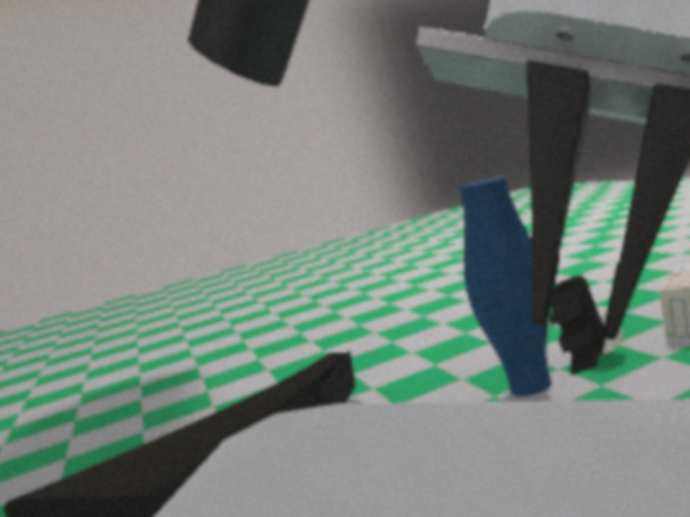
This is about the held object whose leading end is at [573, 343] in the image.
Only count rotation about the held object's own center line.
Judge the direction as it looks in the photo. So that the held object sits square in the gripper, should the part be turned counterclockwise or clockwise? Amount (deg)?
31° clockwise

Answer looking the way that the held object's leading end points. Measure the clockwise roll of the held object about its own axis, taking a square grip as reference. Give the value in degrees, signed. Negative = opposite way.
31
